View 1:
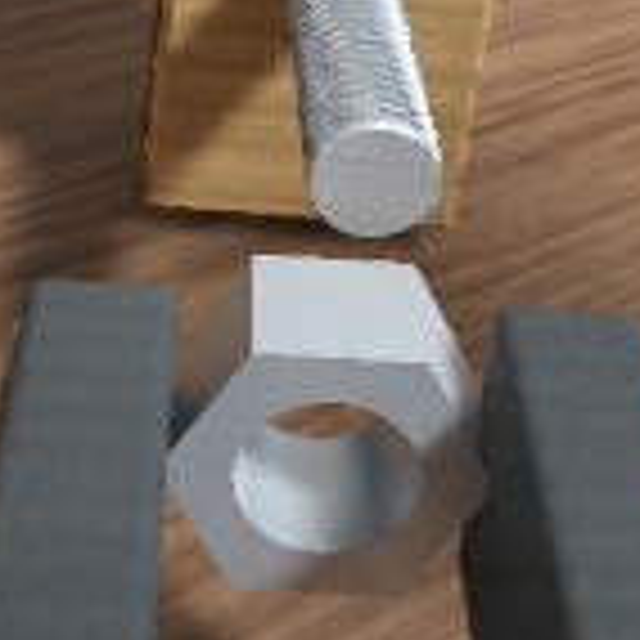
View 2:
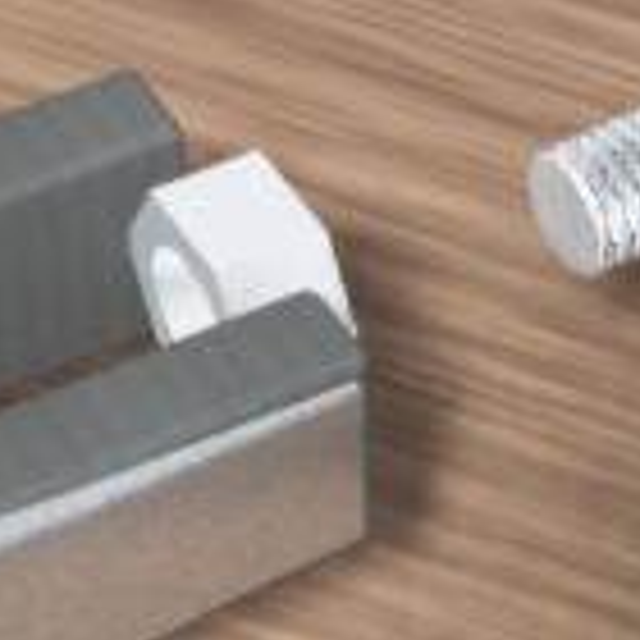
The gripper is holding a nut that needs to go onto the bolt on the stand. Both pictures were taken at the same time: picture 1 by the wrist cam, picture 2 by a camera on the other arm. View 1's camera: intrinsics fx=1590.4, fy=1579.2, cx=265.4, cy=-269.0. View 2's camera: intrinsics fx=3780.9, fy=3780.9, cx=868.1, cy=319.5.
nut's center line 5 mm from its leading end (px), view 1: [324, 431]
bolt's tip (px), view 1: [375, 183]
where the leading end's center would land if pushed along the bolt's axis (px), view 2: [524, 173]
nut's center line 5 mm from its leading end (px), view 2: [233, 298]
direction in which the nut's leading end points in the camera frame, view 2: [0.82, -0.36, 0.45]
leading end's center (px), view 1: [321, 369]
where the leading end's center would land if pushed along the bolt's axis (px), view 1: [303, 178]
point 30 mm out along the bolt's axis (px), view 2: [193, 380]
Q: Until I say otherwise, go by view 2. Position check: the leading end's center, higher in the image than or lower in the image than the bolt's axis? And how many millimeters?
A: higher, 3.9 mm
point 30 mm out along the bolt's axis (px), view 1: [431, 524]
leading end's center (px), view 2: [297, 272]
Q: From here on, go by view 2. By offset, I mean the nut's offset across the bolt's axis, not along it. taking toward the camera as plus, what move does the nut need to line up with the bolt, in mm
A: +3.3 mm
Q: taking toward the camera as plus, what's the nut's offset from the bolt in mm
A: -3.3 mm
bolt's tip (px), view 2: [563, 215]
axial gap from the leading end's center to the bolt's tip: 18.9 mm
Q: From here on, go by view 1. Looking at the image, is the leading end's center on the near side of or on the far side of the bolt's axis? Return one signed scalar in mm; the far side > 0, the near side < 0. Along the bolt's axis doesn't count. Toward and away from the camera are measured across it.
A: -1.2
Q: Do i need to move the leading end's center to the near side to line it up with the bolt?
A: no
